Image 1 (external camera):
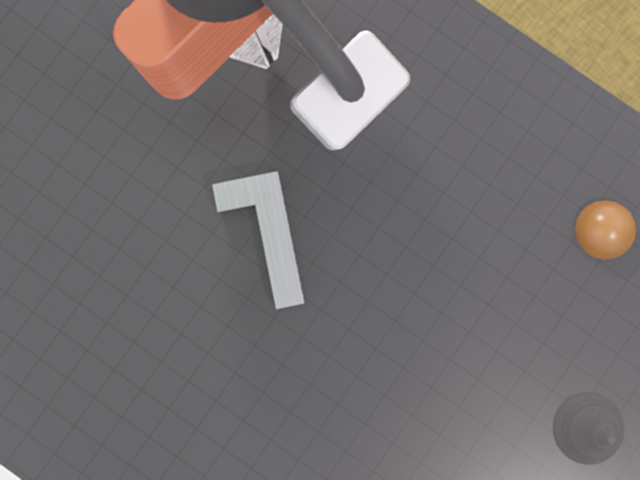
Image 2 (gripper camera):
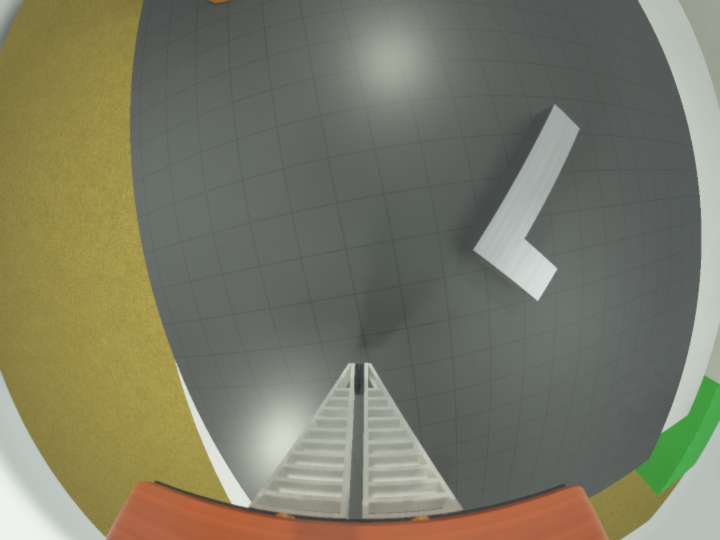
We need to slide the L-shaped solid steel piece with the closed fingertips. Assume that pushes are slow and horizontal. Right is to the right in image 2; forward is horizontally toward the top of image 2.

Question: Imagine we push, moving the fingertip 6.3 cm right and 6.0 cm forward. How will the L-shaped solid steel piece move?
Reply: It slides along with almost no turn.

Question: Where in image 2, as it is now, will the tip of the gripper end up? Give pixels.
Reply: (495, 246)

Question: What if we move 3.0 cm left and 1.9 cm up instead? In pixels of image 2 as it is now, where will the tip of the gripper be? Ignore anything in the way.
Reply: (289, 387)

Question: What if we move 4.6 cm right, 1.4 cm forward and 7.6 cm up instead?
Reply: (527, 449)

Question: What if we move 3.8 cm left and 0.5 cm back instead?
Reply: (284, 374)

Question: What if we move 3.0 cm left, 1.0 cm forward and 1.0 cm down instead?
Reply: (301, 341)

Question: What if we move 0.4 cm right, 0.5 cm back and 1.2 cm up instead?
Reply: (367, 390)

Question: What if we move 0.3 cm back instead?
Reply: (359, 374)
